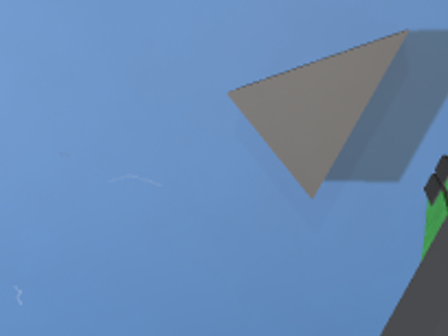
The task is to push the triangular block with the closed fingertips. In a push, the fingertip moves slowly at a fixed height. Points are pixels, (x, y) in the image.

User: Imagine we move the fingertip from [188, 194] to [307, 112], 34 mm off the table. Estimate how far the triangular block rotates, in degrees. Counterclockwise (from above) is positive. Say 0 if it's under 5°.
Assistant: 0
